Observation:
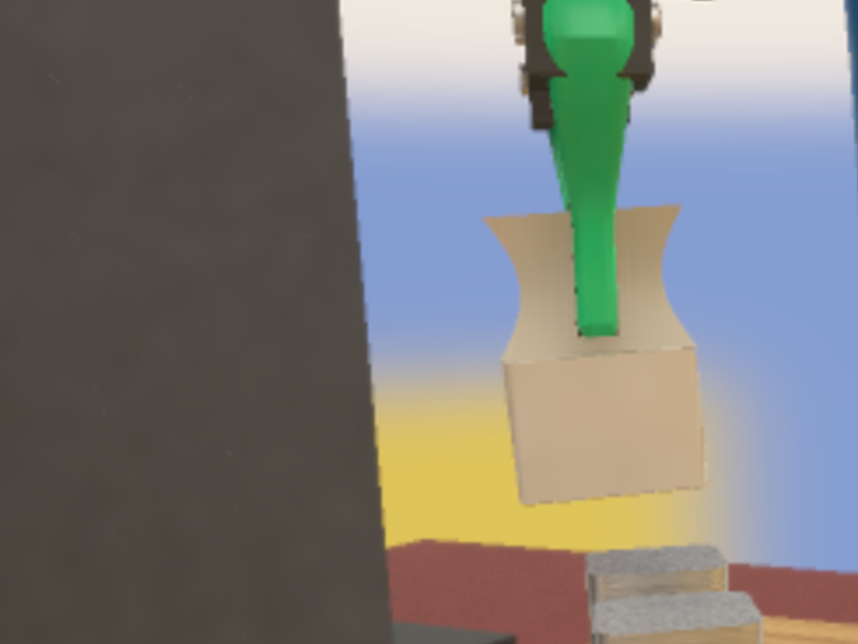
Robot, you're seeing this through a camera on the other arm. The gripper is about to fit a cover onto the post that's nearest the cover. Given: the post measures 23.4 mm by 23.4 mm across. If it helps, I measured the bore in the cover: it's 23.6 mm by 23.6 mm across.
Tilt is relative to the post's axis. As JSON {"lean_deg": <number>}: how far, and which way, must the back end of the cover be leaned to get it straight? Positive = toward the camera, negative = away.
{"lean_deg": -3}
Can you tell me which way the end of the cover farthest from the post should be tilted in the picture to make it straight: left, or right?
Right
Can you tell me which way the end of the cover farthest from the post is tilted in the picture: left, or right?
Left
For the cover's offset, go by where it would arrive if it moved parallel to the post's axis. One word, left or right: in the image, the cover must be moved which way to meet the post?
right
